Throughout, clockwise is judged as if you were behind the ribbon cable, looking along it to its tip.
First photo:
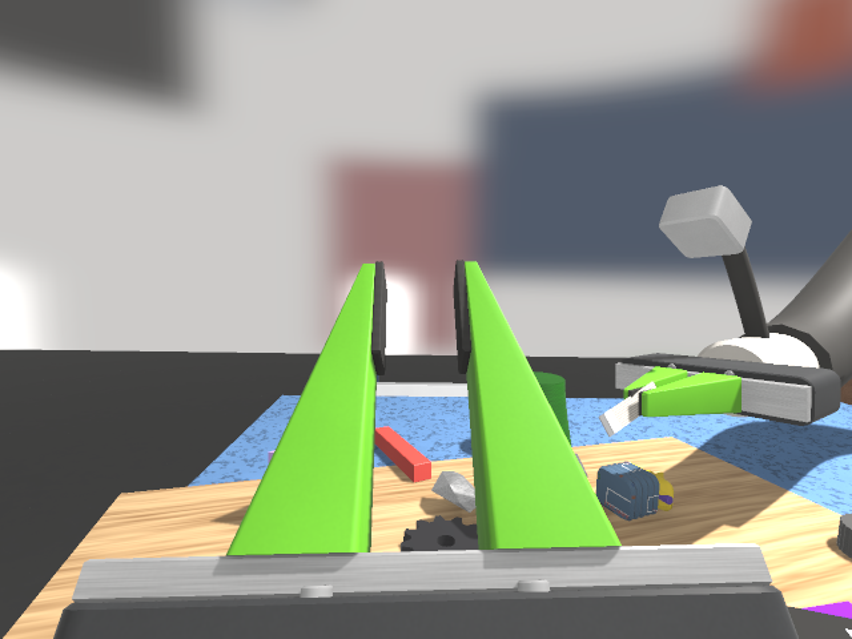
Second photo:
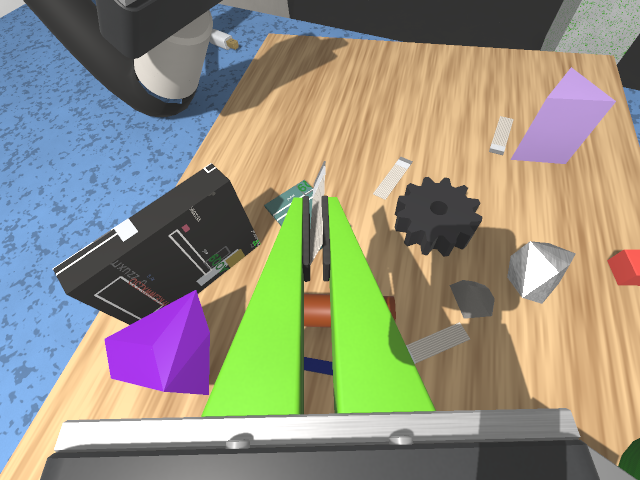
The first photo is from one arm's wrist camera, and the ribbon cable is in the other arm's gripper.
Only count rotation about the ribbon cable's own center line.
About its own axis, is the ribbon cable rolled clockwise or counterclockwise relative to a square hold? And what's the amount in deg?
22° clockwise

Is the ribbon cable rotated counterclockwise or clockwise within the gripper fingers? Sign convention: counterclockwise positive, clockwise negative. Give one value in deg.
-22

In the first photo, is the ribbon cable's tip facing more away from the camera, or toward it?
Toward

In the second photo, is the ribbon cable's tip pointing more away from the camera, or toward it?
Away
